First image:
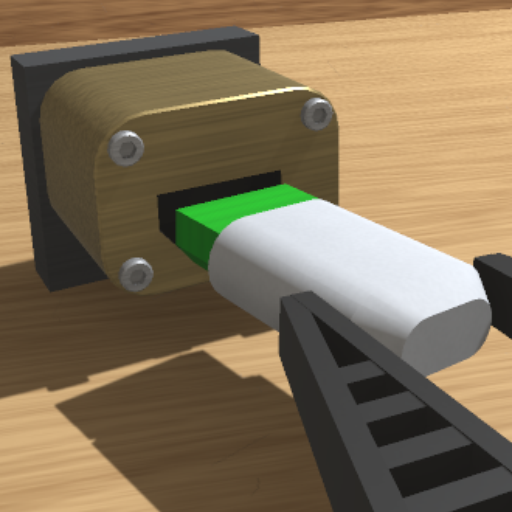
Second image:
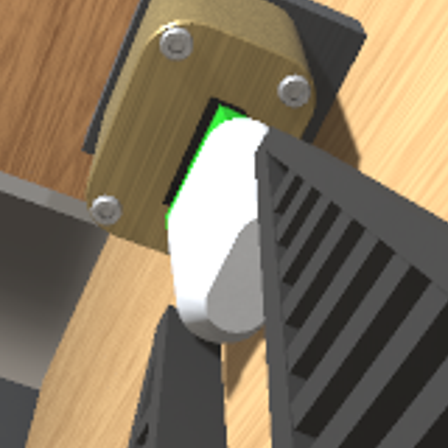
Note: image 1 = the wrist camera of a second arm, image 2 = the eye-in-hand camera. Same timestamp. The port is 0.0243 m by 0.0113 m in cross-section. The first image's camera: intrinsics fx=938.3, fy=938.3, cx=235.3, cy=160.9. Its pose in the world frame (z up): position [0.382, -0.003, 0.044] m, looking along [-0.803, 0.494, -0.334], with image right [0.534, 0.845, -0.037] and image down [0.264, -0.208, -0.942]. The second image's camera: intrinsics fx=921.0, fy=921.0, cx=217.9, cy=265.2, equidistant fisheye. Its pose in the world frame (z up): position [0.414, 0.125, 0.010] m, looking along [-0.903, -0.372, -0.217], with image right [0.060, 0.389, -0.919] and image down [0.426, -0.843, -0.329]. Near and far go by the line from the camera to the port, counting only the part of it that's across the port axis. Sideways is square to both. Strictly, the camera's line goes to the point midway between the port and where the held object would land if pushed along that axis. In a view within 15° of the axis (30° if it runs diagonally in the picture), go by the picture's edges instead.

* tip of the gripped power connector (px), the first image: (231, 223)
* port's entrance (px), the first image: (222, 211)
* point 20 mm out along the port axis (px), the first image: (273, 252)
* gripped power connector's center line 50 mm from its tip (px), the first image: (447, 338)
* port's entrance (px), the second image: (212, 161)
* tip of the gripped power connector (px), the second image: (217, 172)
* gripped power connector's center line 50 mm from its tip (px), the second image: (252, 274)
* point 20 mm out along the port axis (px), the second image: (213, 210)
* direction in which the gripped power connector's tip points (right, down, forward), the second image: [-0.10, -0.37, 0.92]
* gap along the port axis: 4 mm
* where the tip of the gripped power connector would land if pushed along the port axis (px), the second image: (217, 163)
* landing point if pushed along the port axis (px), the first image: (222, 216)

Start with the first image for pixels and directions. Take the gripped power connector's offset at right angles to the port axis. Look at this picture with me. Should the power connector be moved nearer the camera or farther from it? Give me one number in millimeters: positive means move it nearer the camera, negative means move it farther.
+1 mm

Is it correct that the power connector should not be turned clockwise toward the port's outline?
Yes

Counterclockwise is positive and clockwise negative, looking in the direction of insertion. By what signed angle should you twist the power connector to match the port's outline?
+3.4°

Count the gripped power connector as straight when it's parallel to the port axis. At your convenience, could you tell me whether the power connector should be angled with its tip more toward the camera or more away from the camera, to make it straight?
Away

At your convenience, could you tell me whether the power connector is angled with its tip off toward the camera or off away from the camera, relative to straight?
Toward
